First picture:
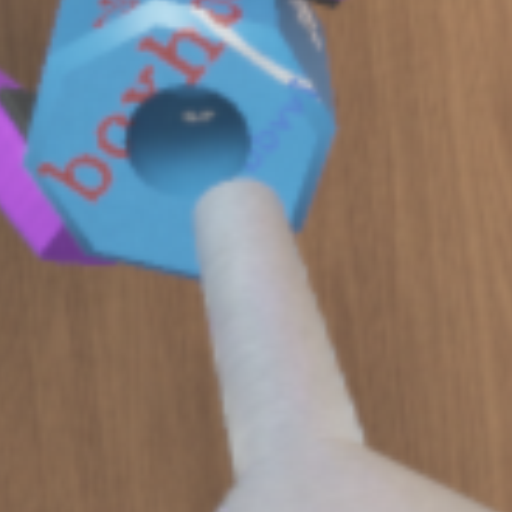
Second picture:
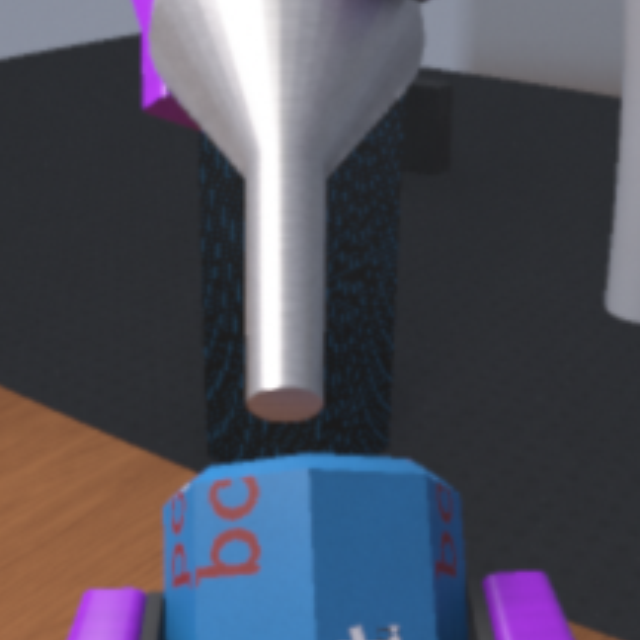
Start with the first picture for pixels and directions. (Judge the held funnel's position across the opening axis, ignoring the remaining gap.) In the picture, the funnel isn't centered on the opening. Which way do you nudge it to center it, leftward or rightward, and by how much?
Leftward, 6.2 mm

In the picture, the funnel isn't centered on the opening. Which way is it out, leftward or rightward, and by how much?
Rightward, 6.2 mm

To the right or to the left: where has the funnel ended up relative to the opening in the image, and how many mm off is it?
To the right, 6.2 mm

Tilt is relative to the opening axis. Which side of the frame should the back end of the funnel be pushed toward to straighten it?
Left

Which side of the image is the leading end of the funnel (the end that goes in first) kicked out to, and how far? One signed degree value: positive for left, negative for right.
8.5°

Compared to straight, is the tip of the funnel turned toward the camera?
Yes

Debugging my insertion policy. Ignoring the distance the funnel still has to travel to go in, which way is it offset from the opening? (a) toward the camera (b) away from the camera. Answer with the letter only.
b

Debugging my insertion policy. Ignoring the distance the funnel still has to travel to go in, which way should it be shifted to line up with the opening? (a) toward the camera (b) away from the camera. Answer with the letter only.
a
